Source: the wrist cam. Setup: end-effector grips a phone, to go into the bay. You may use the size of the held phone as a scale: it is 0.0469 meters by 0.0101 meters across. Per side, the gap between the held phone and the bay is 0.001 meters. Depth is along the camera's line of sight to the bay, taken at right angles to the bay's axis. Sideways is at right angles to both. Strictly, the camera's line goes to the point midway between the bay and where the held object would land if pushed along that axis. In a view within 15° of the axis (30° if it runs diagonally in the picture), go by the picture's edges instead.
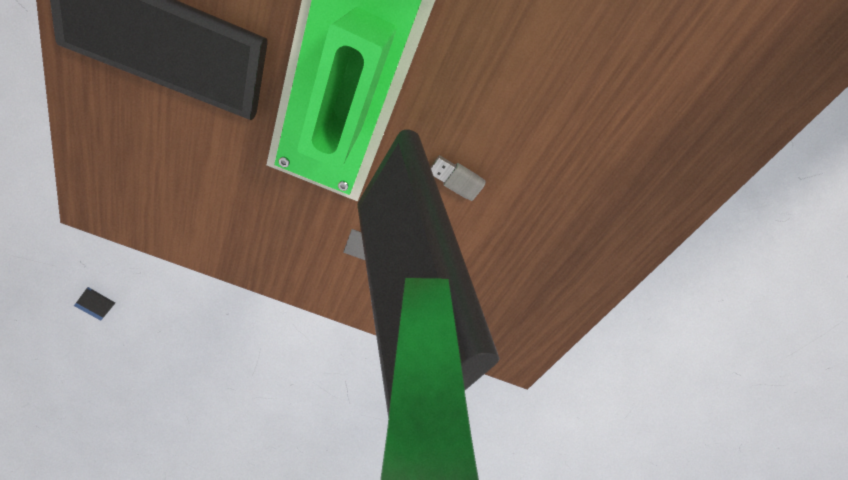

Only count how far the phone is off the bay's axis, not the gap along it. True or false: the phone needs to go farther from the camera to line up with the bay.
False
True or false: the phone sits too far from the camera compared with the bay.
True
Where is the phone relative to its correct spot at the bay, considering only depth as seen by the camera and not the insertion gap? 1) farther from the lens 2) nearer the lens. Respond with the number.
1
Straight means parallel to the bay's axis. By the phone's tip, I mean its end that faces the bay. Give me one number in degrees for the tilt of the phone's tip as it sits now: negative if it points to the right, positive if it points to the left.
+18.7°
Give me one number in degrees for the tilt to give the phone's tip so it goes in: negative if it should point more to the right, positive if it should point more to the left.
-18.7°
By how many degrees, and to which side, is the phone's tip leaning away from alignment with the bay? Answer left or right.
18.7 degrees, left
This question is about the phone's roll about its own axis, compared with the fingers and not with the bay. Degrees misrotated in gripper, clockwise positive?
+27.8°
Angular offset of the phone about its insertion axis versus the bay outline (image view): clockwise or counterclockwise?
clockwise
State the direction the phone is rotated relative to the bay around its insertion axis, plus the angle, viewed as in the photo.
clockwise, 7.7°
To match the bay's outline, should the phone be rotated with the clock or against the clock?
against
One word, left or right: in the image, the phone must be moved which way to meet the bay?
left
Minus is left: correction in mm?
-32.3 mm
